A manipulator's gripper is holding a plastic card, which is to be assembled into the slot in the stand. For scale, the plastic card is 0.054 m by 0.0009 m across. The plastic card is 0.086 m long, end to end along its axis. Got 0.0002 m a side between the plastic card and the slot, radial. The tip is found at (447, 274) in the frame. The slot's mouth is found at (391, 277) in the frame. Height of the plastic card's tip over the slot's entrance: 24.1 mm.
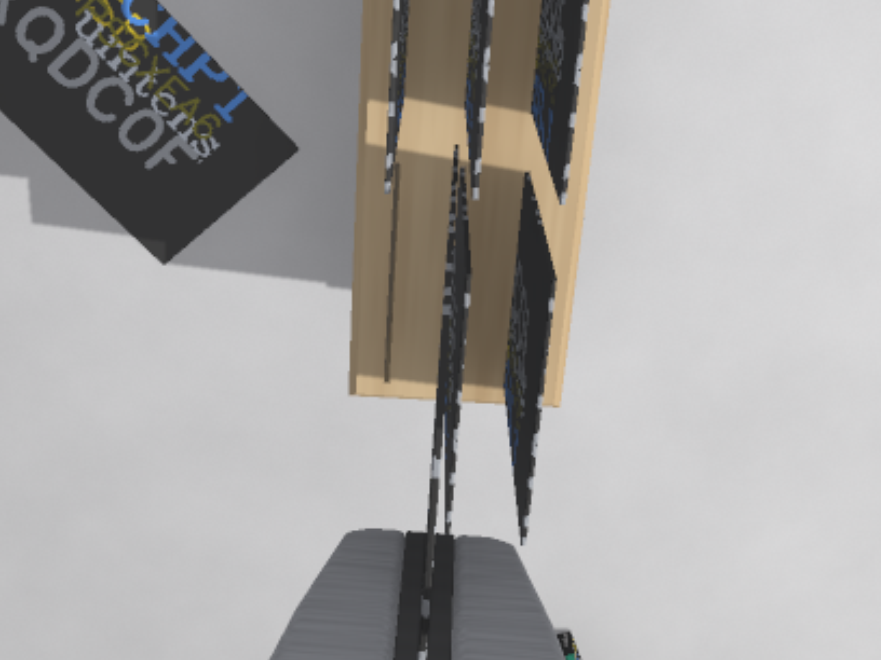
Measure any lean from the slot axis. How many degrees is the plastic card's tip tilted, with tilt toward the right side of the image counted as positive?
1.9°
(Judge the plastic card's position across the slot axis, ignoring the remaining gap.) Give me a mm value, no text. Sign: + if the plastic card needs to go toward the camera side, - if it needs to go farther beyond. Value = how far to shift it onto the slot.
-13.3
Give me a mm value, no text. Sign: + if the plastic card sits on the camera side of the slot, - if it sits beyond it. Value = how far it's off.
13.3
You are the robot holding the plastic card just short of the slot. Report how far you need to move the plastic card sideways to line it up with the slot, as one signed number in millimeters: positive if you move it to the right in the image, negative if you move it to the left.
-11.5 mm
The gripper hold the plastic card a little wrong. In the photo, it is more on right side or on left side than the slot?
Right side
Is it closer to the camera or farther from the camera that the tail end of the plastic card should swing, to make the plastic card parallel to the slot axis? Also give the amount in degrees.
1.3° closer
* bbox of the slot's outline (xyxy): [383, 167, 400, 379]
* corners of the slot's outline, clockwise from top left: (394, 167), (400, 167), (389, 379), (383, 379)
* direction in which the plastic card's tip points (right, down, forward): [0.03, -0.35, 0.93]
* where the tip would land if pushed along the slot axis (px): (446, 226)
